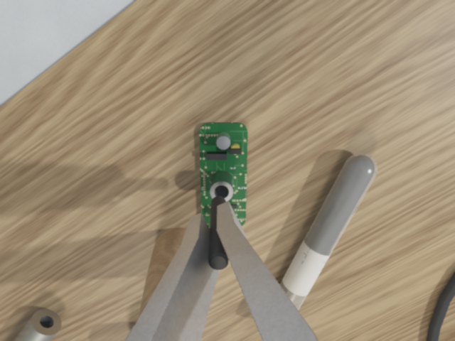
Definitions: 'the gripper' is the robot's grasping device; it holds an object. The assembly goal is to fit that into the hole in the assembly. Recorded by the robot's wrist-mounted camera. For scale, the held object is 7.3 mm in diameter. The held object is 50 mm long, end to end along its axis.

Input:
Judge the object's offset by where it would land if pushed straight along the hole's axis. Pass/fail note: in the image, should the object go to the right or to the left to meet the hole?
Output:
To the right

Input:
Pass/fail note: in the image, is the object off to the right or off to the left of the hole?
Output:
Off to the left

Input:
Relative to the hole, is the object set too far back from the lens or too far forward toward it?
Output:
Too far back from the lens, 1.1 mm.

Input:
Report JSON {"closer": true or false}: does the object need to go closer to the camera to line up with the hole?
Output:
{"closer": true}

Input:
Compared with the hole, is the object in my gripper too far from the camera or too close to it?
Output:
It's too far from the camera.
